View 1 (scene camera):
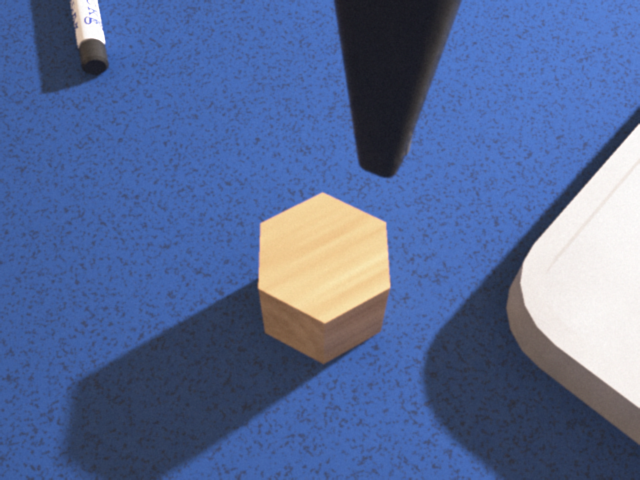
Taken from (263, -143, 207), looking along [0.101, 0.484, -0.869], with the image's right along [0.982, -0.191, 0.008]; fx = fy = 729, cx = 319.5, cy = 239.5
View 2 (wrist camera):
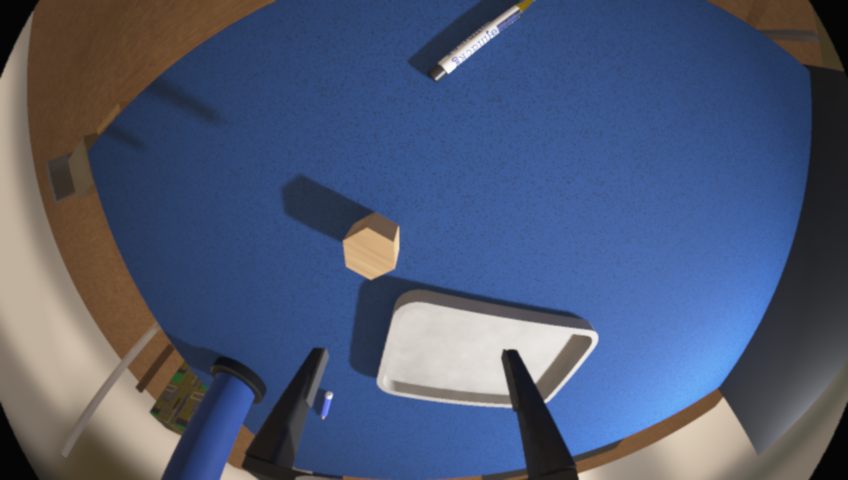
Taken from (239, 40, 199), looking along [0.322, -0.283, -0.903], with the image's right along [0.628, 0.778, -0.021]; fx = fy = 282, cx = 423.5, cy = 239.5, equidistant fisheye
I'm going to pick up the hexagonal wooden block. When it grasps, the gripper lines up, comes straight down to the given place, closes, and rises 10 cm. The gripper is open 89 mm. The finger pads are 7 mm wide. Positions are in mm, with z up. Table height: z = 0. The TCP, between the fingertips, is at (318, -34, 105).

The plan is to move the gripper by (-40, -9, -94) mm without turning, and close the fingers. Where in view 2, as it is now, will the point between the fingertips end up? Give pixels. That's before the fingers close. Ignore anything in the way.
(376, 232)

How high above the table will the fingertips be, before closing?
11 mm

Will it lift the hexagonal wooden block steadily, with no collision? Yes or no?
Yes

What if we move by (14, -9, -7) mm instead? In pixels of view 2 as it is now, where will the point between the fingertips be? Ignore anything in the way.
(418, 366)

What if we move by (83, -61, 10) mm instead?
(422, 450)

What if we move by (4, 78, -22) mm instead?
(541, 254)

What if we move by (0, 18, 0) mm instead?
(441, 341)

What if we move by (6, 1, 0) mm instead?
(422, 361)

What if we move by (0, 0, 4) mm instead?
(412, 362)

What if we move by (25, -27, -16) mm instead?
(406, 374)

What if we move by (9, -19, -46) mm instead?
(403, 323)
